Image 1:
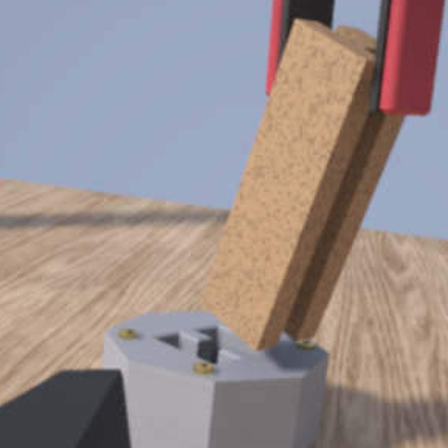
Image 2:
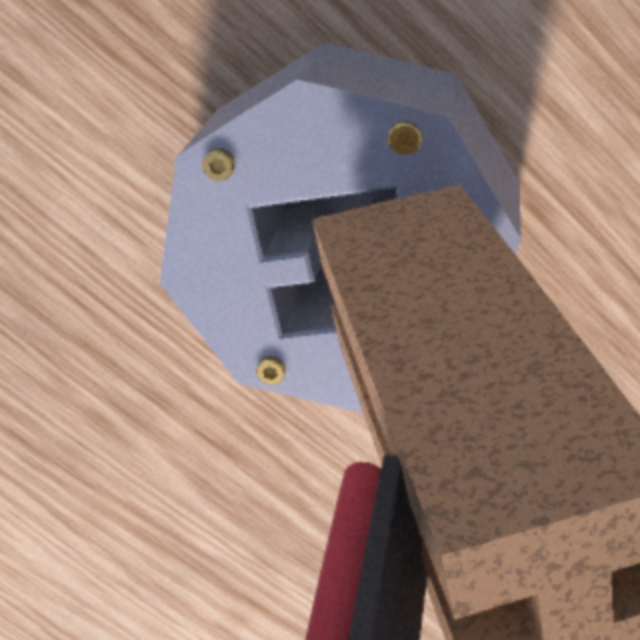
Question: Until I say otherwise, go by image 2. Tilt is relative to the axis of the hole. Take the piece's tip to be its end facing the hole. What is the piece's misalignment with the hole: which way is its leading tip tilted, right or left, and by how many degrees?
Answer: Left, 17 degrees
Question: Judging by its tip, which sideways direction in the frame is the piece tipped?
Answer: Left
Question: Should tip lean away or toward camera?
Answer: toward
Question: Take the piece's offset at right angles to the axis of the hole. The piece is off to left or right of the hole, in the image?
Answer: Right
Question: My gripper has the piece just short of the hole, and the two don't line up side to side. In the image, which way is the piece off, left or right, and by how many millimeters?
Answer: Right, 11.9 mm
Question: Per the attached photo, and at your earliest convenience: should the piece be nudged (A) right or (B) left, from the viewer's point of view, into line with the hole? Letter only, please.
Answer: B
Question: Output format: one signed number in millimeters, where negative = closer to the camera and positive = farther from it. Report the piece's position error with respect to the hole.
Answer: -9.0
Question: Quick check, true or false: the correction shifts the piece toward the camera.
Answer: False
